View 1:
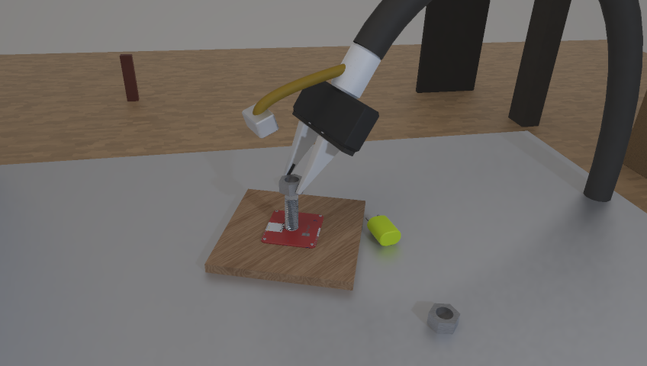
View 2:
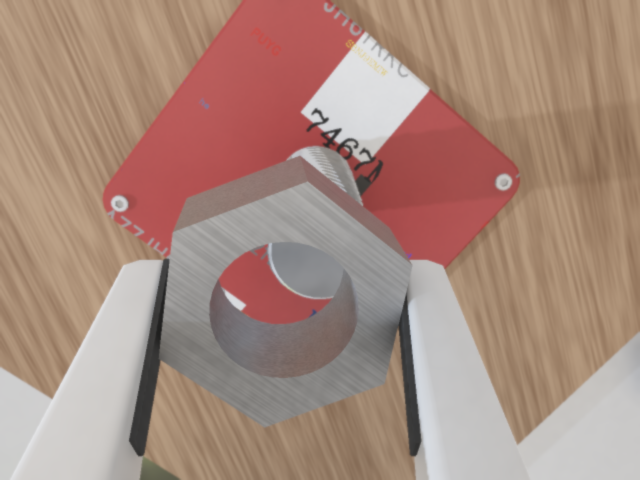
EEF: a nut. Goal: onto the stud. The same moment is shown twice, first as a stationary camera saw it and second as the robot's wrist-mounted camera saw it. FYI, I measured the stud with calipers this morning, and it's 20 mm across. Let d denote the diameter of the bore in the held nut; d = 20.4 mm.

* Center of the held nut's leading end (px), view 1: (292, 190)
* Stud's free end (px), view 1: (291, 196)
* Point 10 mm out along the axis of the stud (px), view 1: (291, 190)
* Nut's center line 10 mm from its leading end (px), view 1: (292, 184)
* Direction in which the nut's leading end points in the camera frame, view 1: [0.00, 0.90, 0.44]
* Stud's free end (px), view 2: (321, 252)
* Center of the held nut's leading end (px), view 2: (281, 267)
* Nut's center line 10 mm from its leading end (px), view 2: (283, 291)
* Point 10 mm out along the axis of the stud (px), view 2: (322, 272)
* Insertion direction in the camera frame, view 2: [-0.02, -0.33, 0.95]
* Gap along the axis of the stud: 13.5 mm
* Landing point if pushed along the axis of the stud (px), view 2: (283, 239)
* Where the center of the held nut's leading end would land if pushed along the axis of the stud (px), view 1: (292, 198)

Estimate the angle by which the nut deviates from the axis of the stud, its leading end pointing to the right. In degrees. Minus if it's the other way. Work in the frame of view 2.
-4

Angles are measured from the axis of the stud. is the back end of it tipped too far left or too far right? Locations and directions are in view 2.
right

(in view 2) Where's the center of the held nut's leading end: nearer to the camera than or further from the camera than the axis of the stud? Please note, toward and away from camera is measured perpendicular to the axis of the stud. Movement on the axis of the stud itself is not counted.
Nearer

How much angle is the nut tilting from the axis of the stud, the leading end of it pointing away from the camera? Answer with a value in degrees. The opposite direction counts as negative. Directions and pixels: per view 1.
-3

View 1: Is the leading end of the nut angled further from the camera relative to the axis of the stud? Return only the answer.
No

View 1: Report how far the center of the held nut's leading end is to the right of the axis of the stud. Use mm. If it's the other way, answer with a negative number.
1.0
